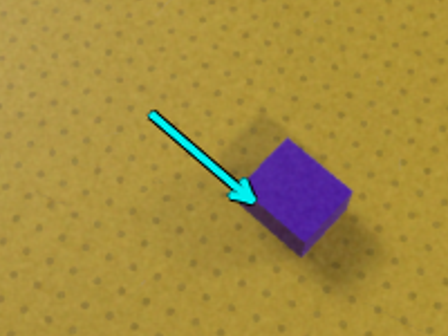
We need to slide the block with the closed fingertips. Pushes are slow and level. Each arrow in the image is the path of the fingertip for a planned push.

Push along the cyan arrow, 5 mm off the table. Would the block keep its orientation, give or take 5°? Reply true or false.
false
